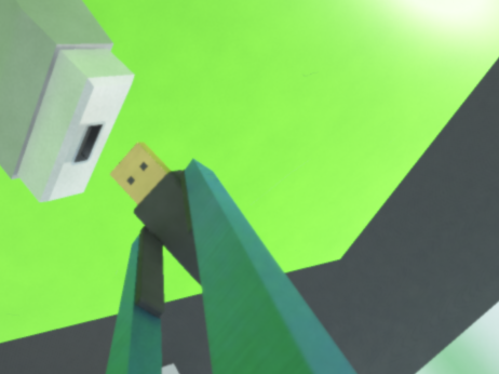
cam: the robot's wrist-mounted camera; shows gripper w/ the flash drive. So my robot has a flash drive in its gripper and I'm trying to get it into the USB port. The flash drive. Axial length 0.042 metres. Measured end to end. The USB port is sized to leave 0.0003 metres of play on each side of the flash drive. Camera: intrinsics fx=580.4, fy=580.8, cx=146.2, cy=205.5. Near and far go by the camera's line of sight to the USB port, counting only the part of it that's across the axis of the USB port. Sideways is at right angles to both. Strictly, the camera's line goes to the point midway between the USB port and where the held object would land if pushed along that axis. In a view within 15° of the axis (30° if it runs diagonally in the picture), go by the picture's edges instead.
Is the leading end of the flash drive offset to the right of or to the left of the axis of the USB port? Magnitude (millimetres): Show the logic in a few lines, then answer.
Tip at (126, 157), USB port at (88, 143)
Gap along the axis ≈ 8.1 mm
Pushed straight in, it lands at (108, 138)
Its miss has a component of 18.2 px right
Scale that way ≈ 3.72 px/mm
Offset = 18.2 / 3.72 = 4.9 mm
So: Right, 4.9 mm
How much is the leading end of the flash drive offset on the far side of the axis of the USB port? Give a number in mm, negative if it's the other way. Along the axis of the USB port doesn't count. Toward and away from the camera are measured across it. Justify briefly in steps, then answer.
Tip at (126, 157), USB port at (88, 143)
Gap along the axis ≈ 8.1 mm
Pushed straight in, it lands at (108, 138)
Its miss has a component of 10.4 px to the far side
Scale that way ≈ 1.98 px/mm
Offset = 10.4 / 1.98 = 5.3 mm
So: 5.3
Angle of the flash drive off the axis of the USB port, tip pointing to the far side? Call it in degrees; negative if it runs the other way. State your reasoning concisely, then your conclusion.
If it were straight, the flash drive would be seen about 61° from end-on
It's seen about 74° from end-on
Its tail end leans 74 - 61 = 13° to the far side, so its tip points to the near side
So: -13
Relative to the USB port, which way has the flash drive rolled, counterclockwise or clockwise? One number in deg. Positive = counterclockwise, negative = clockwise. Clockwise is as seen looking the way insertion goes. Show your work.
Across its tip, its midline runs from (112, 173) to (140, 141)
Matched to the USB port, that would run from (116, 172) to (136, 142)
So it's rolled about 19° clockwise
So: -19
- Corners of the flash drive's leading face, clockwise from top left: (137, 141), (144, 141), (116, 173), (108, 174)
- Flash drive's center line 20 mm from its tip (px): (177, 211)
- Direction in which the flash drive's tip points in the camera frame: [-0.67, -0.72, 0.19]
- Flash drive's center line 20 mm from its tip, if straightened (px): (174, 208)
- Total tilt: 13 degrees
